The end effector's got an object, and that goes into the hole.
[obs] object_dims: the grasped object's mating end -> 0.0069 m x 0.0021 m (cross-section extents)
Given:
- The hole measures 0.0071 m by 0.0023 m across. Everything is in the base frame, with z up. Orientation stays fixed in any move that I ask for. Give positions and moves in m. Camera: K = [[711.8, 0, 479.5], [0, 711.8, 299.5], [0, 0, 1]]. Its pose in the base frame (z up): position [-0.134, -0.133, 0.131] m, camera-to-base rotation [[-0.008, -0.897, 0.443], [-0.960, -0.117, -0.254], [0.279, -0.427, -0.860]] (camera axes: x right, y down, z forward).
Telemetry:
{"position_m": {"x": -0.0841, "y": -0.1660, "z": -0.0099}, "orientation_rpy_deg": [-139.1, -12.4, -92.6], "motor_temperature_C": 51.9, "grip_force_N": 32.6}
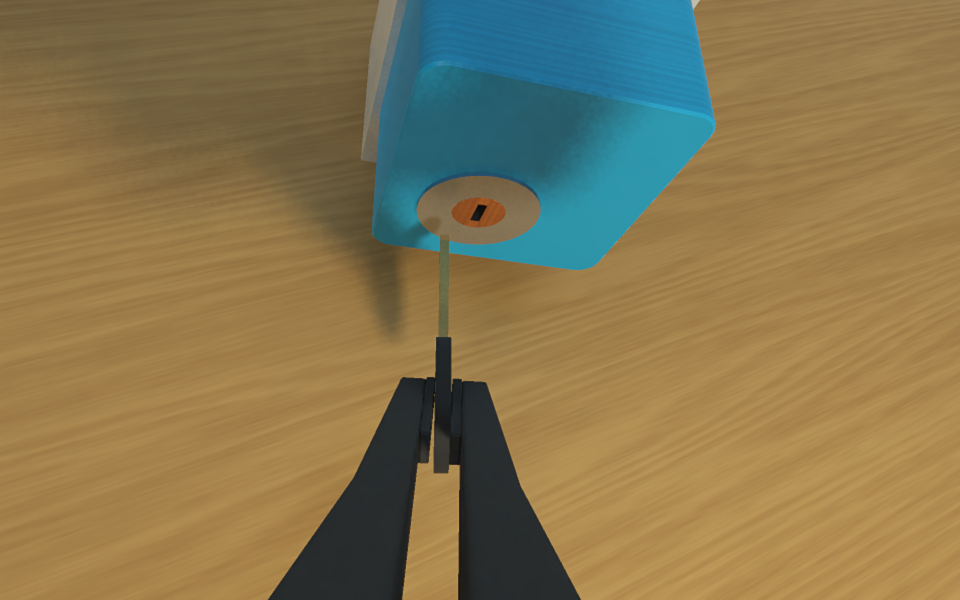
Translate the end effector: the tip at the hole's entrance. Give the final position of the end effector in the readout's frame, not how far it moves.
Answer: {"x": -0.0777, "y": -0.1736, "z": -0.0073}
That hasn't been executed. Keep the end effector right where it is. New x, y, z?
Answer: {"x": -0.0841, "y": -0.1660, "z": -0.0099}
